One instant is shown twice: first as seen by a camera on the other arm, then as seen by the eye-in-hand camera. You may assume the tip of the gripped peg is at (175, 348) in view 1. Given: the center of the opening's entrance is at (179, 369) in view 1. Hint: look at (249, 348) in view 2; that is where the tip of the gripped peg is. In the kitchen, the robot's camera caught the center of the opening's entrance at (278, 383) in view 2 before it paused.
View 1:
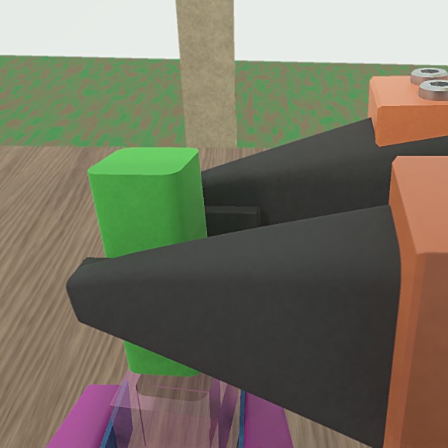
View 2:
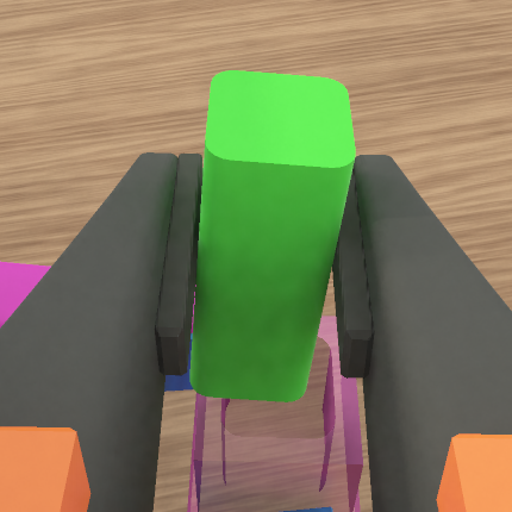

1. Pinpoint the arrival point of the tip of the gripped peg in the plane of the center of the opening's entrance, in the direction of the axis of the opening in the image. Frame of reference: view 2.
(248, 389)

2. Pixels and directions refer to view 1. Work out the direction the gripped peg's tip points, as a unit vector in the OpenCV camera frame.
[0.02, 0.91, 0.42]

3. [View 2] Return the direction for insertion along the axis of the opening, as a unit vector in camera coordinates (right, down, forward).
[-0.01, 0.76, 0.65]

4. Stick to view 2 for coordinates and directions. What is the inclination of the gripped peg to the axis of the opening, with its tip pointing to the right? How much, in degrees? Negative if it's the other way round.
-4

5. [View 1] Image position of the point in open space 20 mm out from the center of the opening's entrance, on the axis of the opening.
(171, 274)

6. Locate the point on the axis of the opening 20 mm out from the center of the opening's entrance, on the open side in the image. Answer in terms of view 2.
(284, 272)

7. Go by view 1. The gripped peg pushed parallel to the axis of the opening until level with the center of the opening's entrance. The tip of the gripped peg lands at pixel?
(178, 385)

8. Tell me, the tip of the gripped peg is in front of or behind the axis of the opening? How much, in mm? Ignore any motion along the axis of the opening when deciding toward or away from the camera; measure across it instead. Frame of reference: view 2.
In front, 0.9 mm

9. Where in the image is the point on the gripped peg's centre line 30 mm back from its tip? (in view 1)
(146, 163)

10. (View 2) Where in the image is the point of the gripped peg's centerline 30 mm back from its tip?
(279, 120)

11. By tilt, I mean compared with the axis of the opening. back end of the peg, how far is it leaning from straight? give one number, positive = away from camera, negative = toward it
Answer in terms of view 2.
+5°

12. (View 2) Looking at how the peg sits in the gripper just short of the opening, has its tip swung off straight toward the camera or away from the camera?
Its tip has swung 5° toward the camera.
